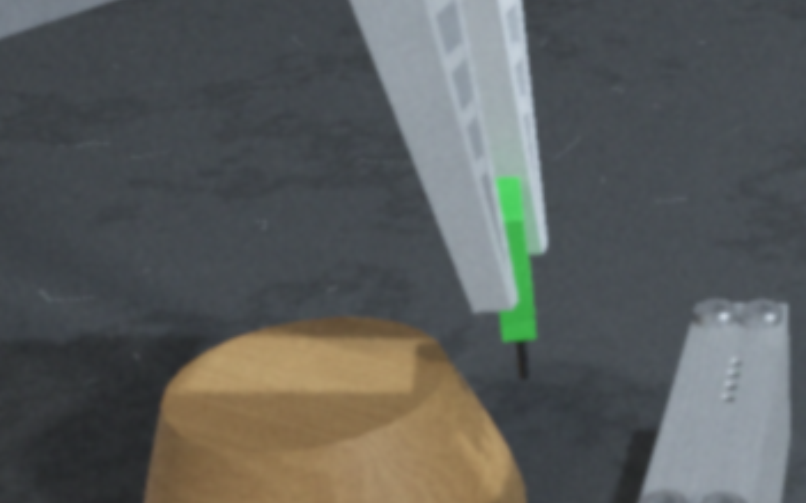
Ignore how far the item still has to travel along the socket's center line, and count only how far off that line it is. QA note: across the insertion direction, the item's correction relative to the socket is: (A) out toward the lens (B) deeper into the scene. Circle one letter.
A

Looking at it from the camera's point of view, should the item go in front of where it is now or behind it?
front

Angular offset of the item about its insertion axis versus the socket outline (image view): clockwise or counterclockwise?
counterclockwise

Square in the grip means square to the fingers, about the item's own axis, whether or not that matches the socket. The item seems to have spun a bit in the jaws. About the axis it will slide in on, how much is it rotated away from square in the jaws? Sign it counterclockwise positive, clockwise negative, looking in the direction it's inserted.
15°

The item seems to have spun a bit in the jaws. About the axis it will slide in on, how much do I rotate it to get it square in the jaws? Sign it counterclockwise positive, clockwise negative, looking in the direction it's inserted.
-15°

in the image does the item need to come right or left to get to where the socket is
right

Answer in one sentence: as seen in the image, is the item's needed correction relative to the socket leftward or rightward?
Its needed correction is rightward.
